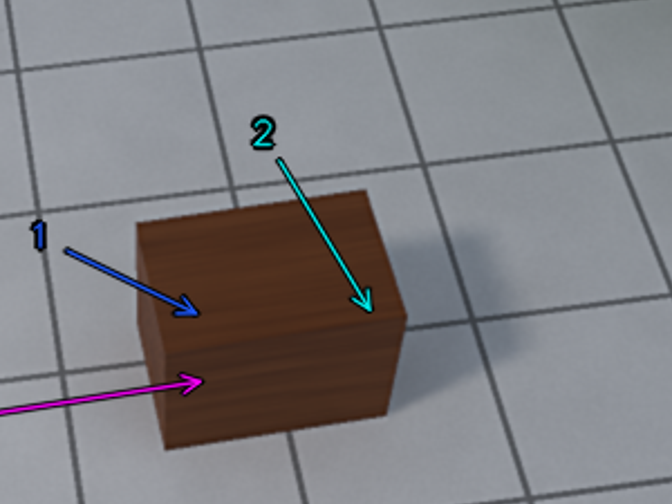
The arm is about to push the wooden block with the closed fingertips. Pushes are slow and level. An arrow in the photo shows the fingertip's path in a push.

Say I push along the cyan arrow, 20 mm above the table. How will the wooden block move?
It slides, and turns clockwise by about 55° (seen from above).
